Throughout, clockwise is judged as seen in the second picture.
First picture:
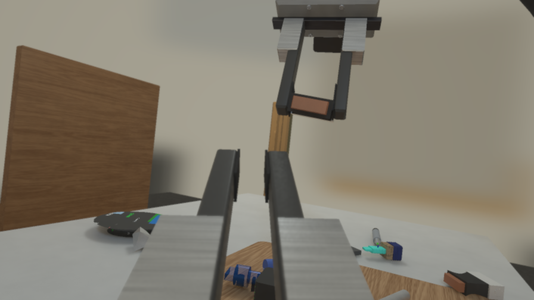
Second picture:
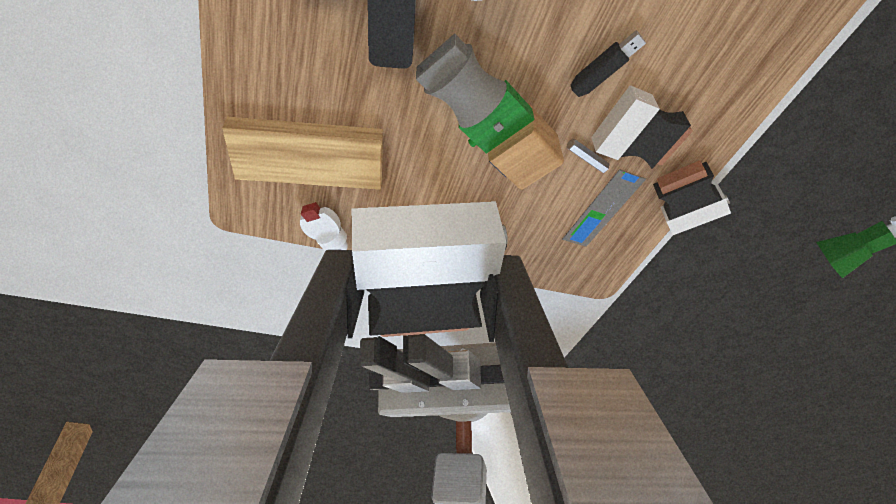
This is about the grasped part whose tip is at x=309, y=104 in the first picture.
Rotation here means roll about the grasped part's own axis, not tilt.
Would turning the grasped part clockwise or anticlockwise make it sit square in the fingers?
clockwise
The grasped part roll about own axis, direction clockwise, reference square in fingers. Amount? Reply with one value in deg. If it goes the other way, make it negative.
-7
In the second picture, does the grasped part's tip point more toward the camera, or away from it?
away
